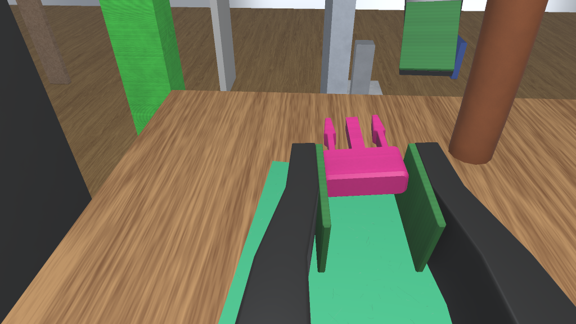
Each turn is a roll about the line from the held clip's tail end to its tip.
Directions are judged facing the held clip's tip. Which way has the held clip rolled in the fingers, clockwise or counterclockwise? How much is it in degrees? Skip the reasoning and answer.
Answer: Clockwise, 5°

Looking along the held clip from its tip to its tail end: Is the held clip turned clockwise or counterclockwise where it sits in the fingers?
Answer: Clockwise

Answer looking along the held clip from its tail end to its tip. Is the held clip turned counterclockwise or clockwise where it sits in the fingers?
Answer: Counterclockwise

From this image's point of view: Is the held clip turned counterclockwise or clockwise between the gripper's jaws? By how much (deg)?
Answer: Counterclockwise, 5°
